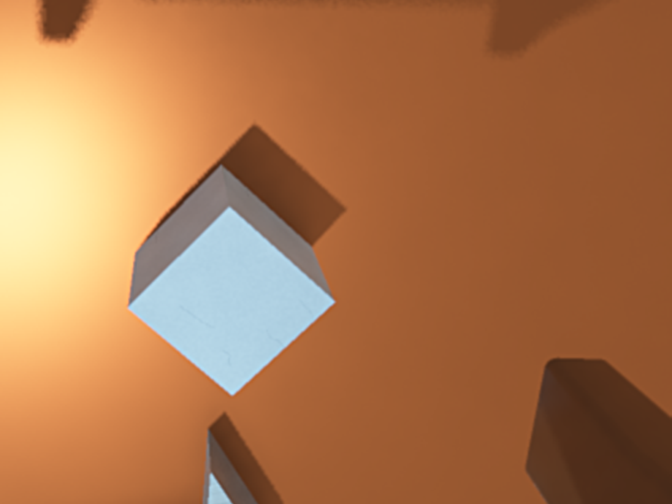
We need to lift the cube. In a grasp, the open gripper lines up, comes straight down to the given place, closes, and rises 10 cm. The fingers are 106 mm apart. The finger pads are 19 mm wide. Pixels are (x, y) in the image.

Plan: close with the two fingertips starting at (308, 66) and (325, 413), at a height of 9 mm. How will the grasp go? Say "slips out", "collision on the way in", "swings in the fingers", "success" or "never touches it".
slips out
